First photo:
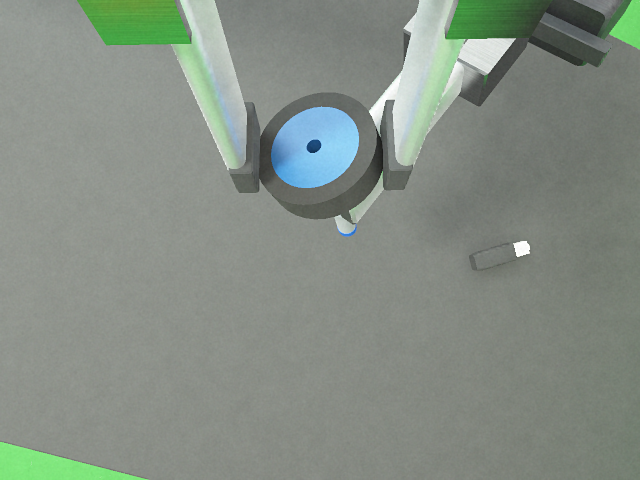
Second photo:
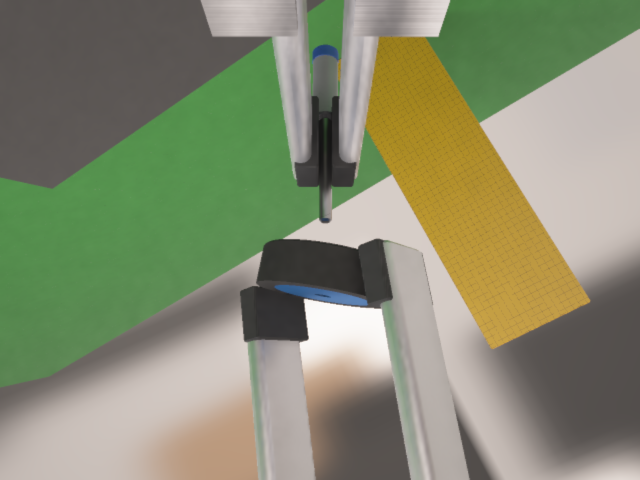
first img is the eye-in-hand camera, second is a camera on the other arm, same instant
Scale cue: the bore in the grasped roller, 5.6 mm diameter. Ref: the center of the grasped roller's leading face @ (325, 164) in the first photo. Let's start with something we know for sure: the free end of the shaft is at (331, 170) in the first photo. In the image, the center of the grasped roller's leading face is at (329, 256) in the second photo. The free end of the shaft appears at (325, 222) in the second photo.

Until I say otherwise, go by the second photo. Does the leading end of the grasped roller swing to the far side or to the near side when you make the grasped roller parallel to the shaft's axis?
far side
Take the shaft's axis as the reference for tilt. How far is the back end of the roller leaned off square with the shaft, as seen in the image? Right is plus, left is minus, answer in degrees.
-10°
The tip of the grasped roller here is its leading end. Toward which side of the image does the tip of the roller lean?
Right
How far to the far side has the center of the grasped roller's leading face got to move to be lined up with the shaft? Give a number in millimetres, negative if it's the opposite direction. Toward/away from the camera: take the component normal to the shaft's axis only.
-3
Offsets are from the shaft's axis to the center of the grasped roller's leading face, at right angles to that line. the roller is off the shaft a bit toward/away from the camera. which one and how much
away, 3 mm
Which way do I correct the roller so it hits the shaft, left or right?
left
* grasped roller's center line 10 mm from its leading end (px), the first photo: (317, 151)
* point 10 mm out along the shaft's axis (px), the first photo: (327, 159)
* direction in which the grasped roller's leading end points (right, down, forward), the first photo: [0.31, 0.36, 0.88]
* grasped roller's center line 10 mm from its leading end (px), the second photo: (324, 285)
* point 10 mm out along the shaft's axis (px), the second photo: (325, 250)
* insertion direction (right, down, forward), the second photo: [0.00, -0.96, 0.30]
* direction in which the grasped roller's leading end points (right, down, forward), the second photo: [0.17, -0.96, 0.23]
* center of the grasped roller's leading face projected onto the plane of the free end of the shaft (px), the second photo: (329, 224)
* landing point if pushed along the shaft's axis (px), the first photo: (329, 177)
